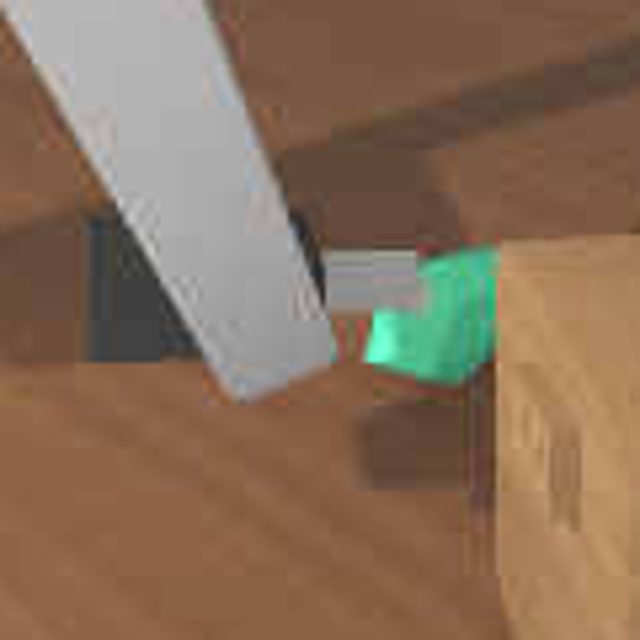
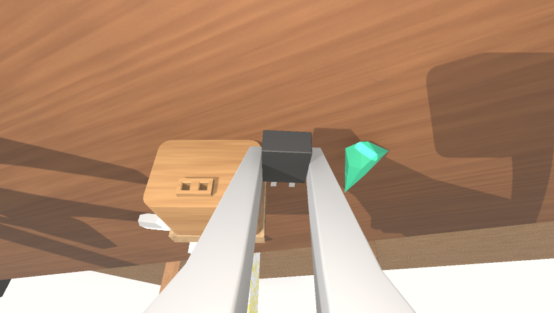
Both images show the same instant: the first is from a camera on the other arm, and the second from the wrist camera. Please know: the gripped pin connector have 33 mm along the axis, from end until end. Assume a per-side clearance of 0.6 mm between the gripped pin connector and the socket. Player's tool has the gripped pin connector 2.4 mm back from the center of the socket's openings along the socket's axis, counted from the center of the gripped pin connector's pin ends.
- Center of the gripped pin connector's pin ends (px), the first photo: [422, 280]
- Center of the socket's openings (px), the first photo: [529, 440]
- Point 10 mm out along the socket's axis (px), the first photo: [414, 448]
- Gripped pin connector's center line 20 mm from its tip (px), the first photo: [220, 284]
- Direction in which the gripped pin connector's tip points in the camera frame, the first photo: [1.00, -0.02, 0.04]
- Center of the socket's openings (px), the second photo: [194, 185]
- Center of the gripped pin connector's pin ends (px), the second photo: [282, 184]
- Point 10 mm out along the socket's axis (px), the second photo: [188, 174]
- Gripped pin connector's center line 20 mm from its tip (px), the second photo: [285, 160]
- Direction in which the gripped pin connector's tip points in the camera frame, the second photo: [-0.03, 0.53, 0.85]
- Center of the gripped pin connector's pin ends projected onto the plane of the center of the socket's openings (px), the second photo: [282, 186]
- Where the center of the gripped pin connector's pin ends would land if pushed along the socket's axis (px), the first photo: [445, 278]
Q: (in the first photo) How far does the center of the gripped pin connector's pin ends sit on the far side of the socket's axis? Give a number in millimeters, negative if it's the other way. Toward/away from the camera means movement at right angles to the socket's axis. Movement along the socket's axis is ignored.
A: 37
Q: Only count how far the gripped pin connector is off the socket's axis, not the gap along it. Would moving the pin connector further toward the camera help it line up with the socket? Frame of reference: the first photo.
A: Yes
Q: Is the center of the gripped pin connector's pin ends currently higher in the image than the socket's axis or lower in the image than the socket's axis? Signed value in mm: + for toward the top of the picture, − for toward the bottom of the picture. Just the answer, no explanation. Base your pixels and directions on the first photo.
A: 15
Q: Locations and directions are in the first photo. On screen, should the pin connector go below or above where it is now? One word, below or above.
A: below
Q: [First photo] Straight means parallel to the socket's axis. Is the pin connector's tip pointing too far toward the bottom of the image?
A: Yes
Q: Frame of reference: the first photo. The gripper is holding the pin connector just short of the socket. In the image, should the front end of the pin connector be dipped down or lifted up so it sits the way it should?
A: up
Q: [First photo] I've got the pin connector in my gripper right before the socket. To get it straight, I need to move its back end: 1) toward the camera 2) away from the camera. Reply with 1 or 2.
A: 1
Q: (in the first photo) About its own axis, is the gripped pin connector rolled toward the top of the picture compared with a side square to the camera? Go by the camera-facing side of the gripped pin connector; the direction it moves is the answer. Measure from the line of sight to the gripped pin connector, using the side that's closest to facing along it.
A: No
